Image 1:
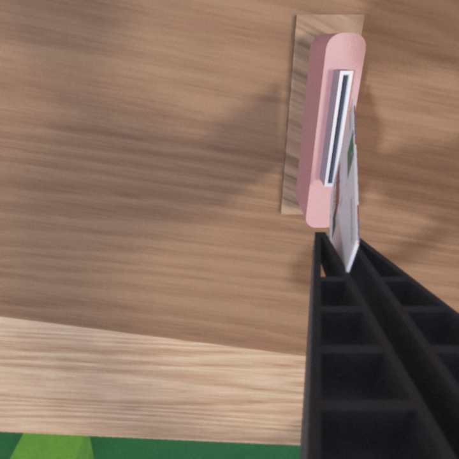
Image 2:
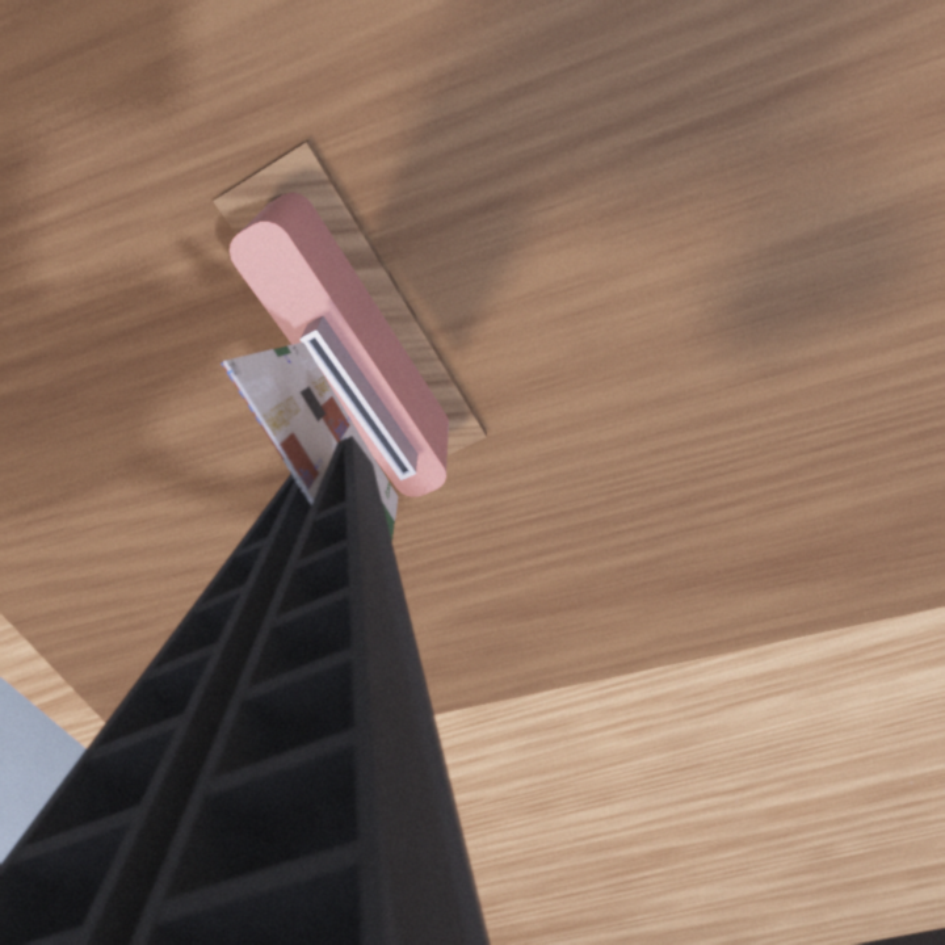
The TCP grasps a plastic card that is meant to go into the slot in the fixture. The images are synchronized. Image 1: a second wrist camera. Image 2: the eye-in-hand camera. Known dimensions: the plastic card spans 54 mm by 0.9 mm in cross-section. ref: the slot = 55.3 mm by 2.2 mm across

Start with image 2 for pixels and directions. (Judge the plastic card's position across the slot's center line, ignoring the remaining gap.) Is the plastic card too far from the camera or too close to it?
Too close to the camera, by 5.0 mm.

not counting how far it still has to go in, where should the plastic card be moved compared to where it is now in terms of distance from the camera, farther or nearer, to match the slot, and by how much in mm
farther, 5.0 mm

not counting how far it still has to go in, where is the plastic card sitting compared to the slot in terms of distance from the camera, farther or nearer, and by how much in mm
nearer, 5.0 mm

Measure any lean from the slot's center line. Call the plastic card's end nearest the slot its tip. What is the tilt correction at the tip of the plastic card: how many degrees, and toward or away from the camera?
21° toward the camera

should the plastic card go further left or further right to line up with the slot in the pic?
further right

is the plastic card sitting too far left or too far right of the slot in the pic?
too far left

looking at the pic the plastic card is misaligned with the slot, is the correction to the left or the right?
to the right
